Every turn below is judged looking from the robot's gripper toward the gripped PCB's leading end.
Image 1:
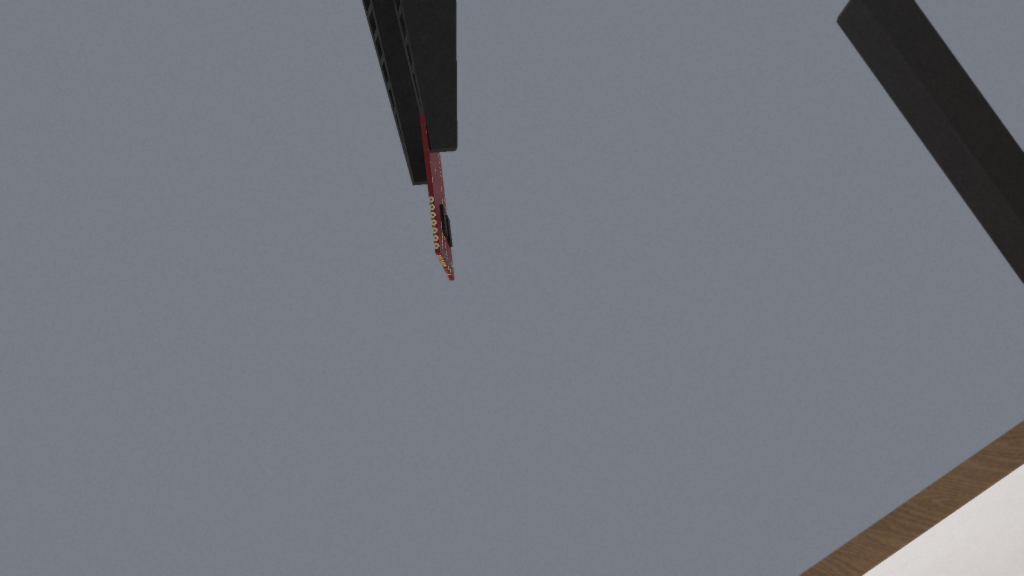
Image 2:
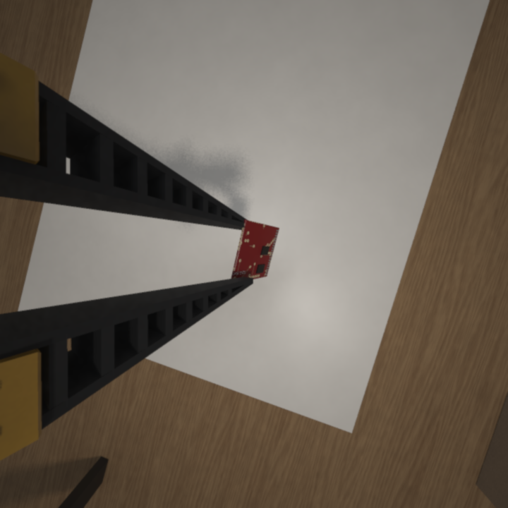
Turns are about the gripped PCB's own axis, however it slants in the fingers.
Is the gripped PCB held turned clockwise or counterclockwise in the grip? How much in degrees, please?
16° clockwise
